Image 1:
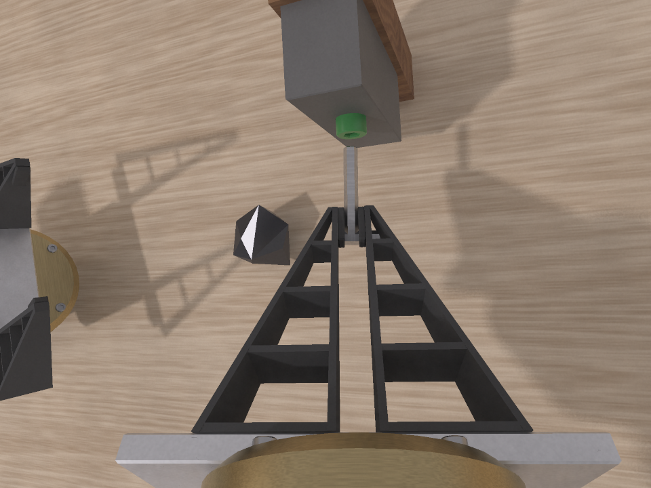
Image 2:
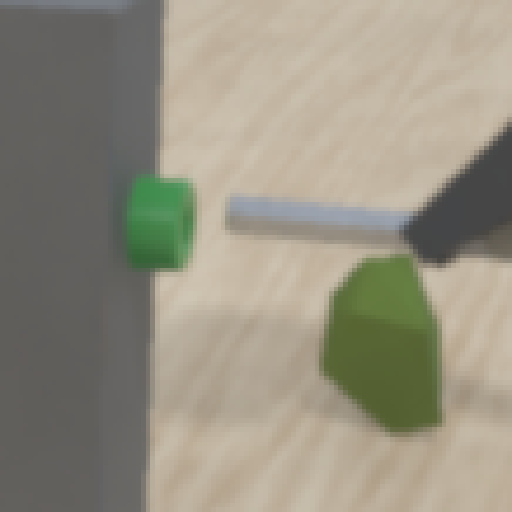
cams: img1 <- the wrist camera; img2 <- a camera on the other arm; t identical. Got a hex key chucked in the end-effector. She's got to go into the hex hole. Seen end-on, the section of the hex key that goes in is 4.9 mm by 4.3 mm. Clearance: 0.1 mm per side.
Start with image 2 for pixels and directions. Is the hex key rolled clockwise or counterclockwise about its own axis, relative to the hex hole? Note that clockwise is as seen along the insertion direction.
Clockwise
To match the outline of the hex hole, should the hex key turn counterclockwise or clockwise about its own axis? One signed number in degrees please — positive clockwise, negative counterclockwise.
-16
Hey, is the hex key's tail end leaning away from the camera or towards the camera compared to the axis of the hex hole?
Towards
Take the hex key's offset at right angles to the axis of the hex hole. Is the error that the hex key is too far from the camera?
No
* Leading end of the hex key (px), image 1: [350, 147]
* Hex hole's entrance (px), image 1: [351, 135]
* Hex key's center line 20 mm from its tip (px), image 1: [351, 205]
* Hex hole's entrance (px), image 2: [188, 226]
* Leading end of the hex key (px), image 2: [229, 214]
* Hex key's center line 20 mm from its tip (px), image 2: [405, 231]
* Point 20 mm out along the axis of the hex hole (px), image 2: [362, 242]
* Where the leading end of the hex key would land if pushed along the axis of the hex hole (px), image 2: [188, 210]
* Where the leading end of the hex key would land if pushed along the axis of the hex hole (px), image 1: [349, 133]
